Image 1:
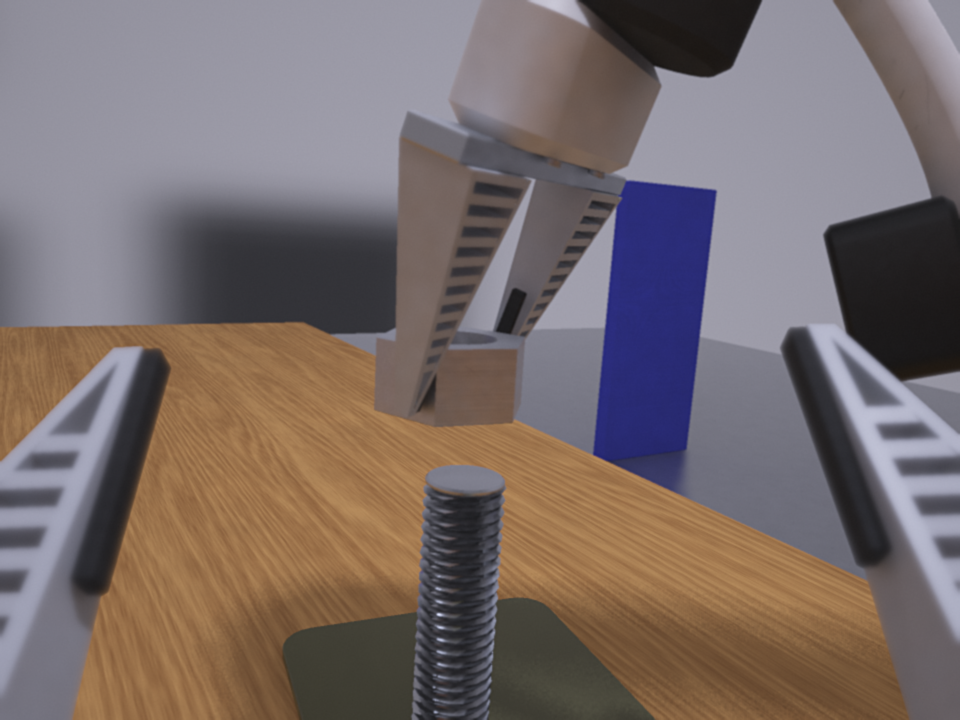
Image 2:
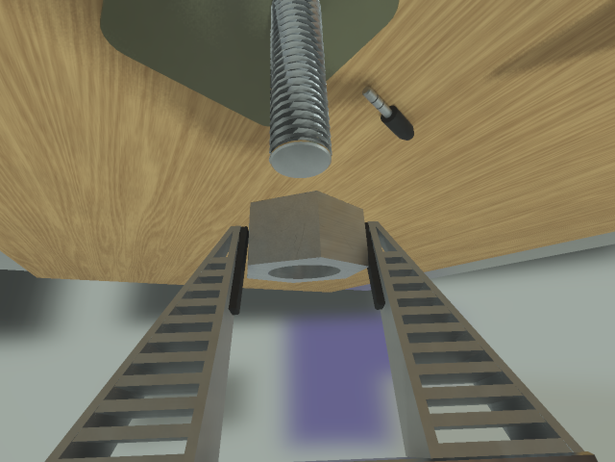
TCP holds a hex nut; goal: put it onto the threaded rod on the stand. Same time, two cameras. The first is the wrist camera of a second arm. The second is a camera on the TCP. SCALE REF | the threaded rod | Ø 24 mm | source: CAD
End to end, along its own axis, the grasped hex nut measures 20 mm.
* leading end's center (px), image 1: (450, 407)
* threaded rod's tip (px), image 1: (465, 477)
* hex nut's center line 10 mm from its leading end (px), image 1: (451, 373)
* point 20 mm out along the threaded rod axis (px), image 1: (469, 409)
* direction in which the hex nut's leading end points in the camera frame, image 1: [-0.06, 0.98, 0.17]
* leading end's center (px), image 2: (302, 217)
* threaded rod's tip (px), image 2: (300, 163)
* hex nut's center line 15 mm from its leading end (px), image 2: (303, 257)
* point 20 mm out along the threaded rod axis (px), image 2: (302, 212)
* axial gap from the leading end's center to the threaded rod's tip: 0.019 m
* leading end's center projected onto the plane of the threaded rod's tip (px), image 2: (301, 172)
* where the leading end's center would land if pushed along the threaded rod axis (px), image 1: (446, 472)
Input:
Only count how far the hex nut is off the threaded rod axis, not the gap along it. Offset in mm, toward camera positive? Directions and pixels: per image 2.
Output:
-6 mm
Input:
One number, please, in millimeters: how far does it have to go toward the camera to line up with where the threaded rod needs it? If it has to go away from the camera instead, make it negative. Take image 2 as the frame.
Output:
+6 mm
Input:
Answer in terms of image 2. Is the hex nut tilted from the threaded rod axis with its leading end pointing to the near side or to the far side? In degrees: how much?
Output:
1 deg to the near side
